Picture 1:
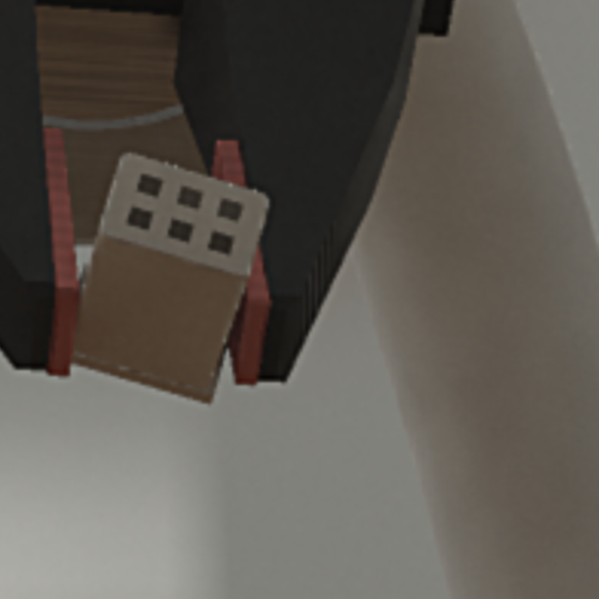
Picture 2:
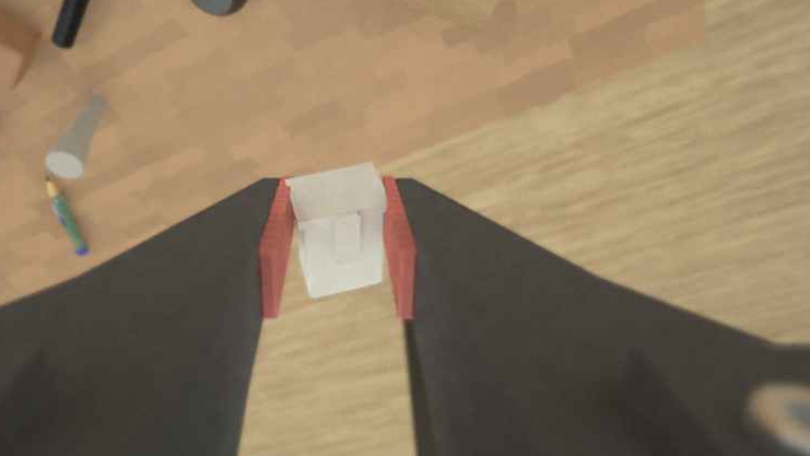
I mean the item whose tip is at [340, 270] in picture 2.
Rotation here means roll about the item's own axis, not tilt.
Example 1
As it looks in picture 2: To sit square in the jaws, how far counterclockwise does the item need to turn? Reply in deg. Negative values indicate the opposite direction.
-15
